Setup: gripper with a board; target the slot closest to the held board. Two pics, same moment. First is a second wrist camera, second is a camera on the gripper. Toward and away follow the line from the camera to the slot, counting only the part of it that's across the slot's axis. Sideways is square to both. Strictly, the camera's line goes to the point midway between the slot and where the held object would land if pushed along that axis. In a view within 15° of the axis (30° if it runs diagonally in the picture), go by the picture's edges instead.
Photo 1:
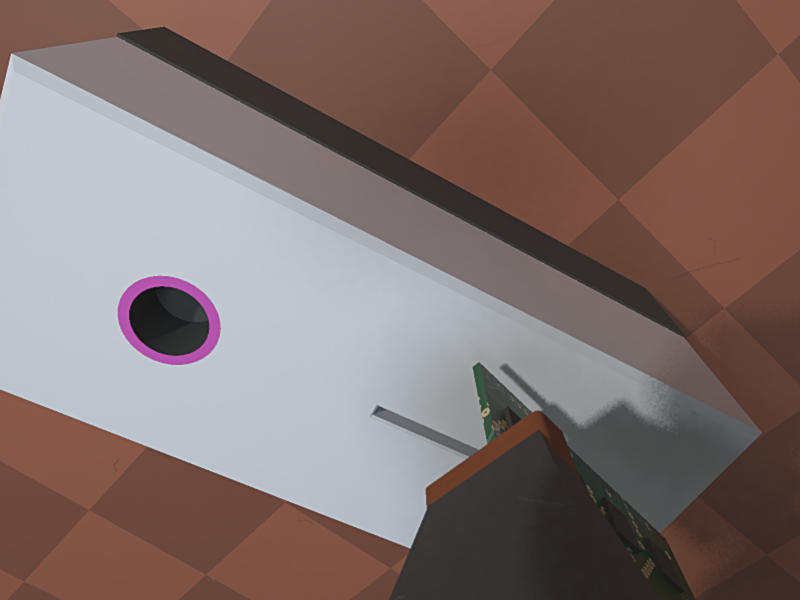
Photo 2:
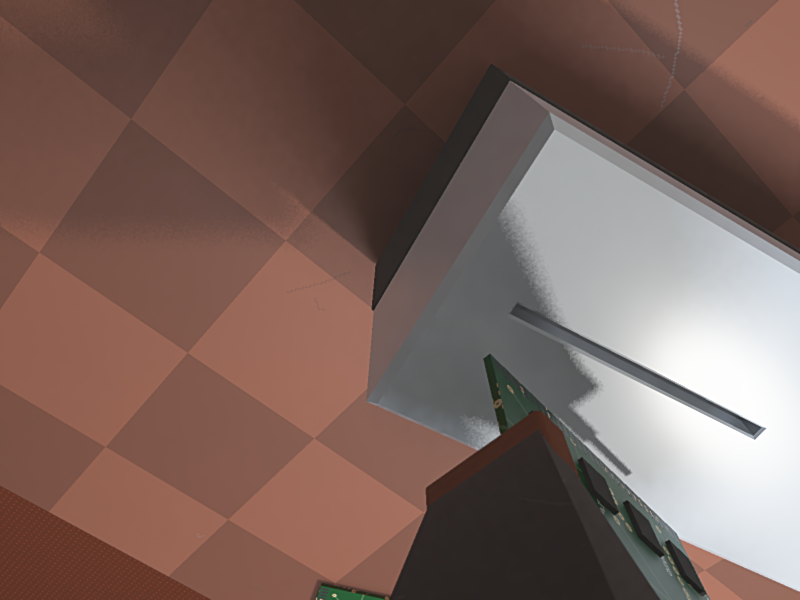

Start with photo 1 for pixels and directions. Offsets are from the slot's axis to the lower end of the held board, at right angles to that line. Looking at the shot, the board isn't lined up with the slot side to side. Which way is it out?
Right
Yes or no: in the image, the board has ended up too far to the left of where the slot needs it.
No
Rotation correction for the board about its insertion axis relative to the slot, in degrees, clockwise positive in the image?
-17.9
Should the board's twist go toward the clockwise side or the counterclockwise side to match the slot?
counterclockwise
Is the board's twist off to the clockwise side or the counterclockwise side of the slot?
clockwise
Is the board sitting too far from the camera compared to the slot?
No
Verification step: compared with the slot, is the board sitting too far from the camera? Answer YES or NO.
NO
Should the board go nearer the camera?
No
